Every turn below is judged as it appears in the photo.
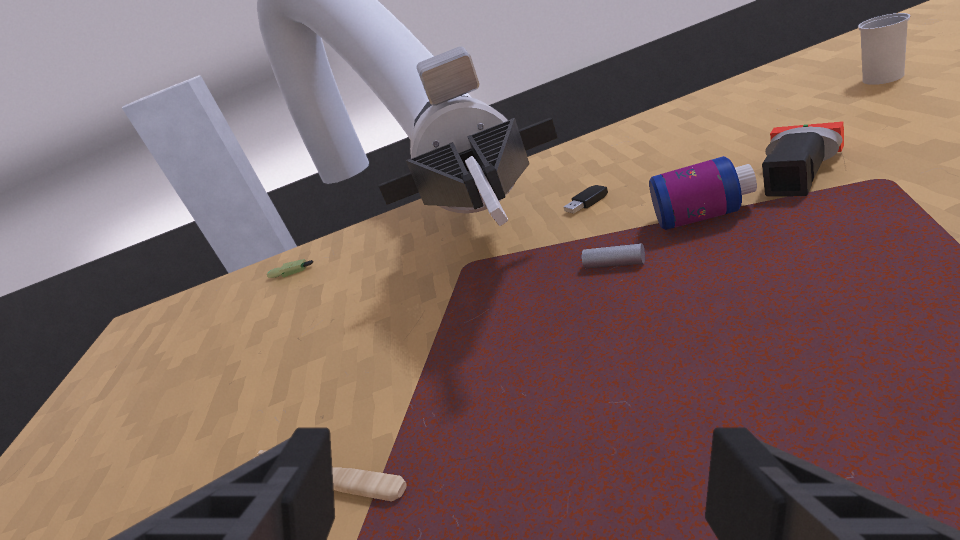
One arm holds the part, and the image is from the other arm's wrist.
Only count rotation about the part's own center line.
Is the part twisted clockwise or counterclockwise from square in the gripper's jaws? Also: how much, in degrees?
Counterclockwise, 16°
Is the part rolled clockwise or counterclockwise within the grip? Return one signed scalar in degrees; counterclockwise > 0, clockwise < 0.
16
